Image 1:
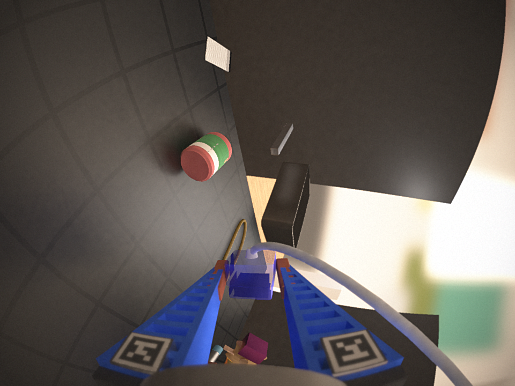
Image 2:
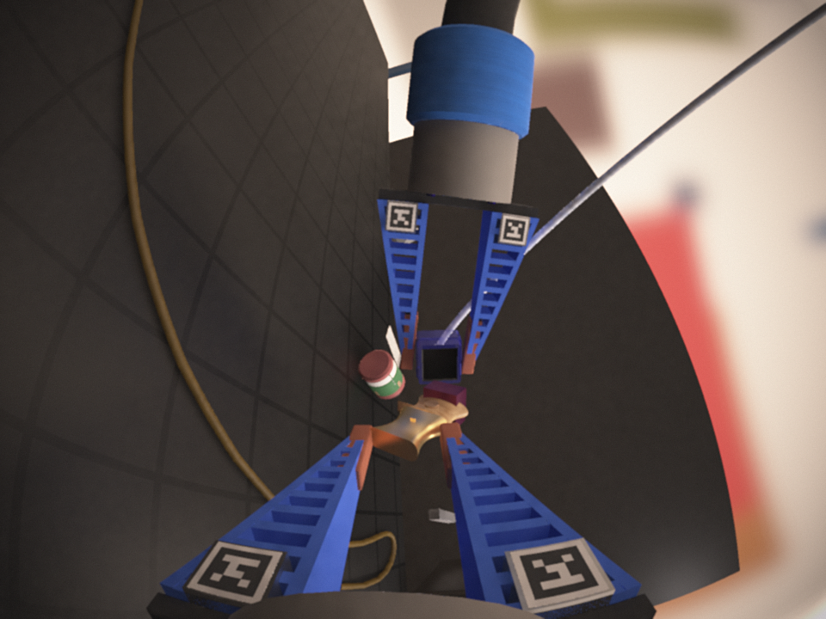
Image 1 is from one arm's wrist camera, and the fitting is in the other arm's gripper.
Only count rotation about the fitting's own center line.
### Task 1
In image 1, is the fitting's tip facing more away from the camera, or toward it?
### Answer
Toward
